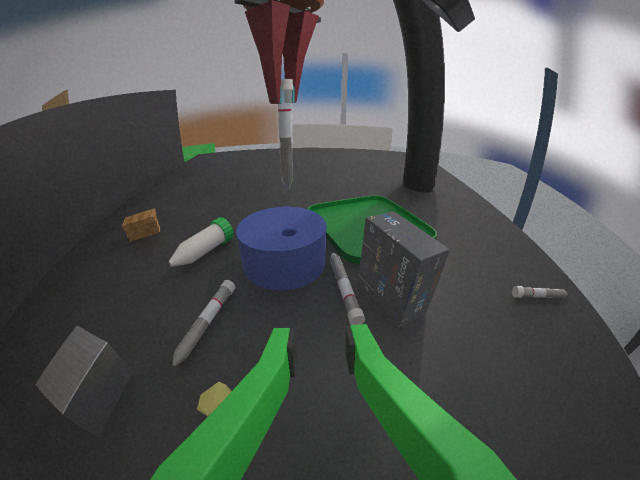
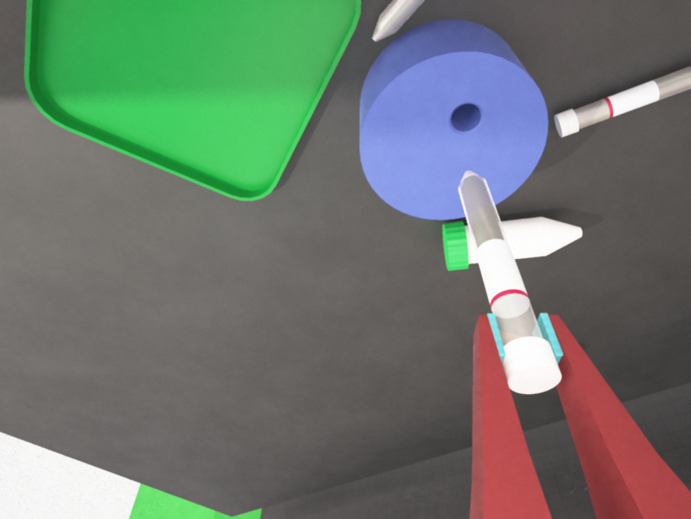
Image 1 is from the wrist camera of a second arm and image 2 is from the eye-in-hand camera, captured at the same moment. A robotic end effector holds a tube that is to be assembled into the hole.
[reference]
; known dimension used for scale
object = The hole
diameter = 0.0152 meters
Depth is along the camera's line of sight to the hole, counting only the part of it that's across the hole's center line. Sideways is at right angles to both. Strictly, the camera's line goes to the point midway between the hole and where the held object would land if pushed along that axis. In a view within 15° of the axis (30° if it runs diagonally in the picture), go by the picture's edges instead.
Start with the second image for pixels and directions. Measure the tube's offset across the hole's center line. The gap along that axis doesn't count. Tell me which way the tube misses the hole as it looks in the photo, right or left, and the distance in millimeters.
Left, 7.2 millimeters
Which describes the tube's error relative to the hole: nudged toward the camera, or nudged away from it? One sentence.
It's nudged away from the camera.
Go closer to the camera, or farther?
Closer.
